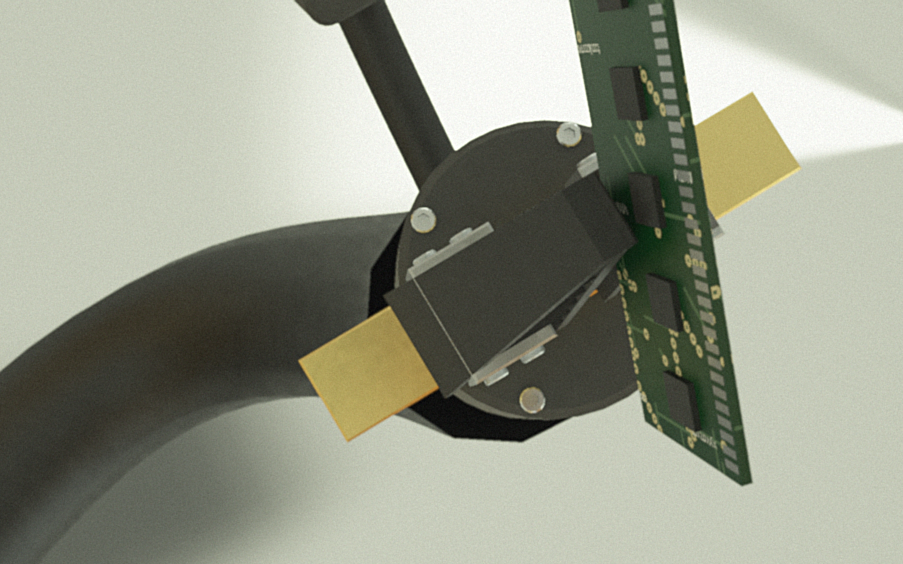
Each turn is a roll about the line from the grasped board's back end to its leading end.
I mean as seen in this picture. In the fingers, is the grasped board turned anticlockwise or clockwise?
clockwise
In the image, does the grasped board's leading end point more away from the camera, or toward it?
toward
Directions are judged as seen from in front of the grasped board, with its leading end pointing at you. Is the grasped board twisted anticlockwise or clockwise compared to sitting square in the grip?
clockwise
